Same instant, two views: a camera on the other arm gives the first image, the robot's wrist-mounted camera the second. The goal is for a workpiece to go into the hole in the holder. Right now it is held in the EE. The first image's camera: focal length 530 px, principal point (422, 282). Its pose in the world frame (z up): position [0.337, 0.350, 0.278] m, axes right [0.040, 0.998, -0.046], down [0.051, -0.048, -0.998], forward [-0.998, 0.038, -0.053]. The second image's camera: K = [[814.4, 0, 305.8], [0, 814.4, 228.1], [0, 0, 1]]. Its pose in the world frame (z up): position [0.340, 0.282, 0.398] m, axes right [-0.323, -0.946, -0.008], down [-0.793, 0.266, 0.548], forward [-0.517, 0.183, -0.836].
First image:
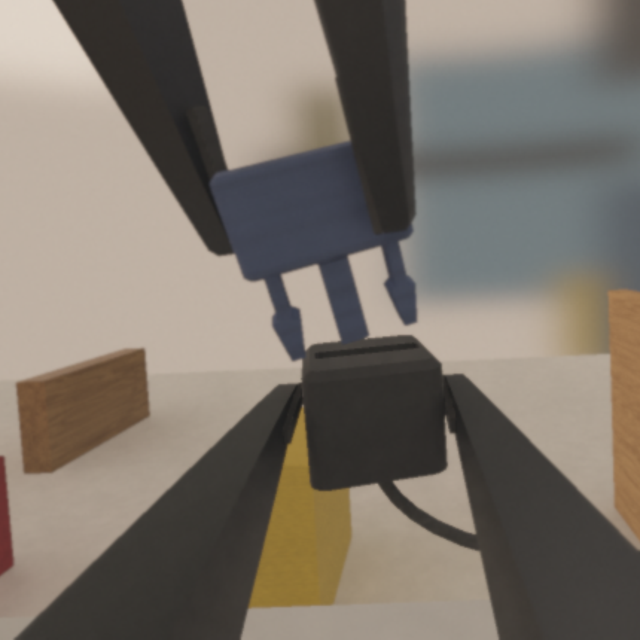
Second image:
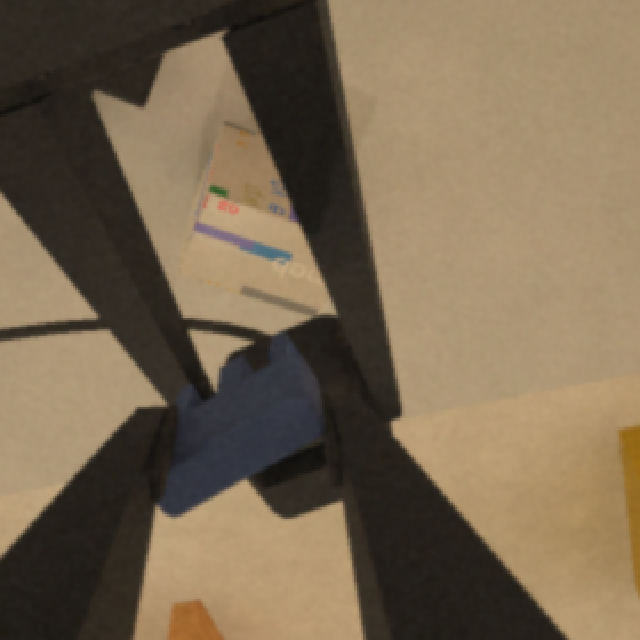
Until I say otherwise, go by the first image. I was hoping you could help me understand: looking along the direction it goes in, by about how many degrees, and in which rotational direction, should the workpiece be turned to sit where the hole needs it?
2° clockwise
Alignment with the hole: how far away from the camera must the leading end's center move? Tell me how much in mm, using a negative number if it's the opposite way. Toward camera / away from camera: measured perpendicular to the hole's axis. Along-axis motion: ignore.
+44.2
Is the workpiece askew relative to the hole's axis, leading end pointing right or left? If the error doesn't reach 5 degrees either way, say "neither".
right
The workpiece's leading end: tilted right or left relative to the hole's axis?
right
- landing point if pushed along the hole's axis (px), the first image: (358, 397)
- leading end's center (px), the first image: (353, 334)
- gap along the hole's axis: 13.8 mm
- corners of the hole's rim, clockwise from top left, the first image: (314, 352), (415, 342), (421, 347), (314, 359)
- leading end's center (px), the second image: (239, 372)
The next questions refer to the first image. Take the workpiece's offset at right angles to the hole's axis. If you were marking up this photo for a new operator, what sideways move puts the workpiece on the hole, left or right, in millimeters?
Right, 3.1 mm
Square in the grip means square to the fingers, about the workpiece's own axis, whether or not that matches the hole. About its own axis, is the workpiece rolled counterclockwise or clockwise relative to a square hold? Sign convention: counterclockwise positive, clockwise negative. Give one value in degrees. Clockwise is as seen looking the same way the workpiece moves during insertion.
+28
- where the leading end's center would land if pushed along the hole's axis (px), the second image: (244, 335)
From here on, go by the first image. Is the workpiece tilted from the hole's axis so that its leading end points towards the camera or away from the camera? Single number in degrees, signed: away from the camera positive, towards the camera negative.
+14
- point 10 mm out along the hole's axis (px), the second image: (306, 490)
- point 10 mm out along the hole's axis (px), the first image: (365, 317)
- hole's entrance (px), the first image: (367, 350)
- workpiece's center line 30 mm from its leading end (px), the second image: (235, 434)
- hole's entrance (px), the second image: (306, 461)
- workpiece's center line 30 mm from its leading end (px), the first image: (314, 199)
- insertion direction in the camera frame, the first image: [0.06, 0.99, 0.11]
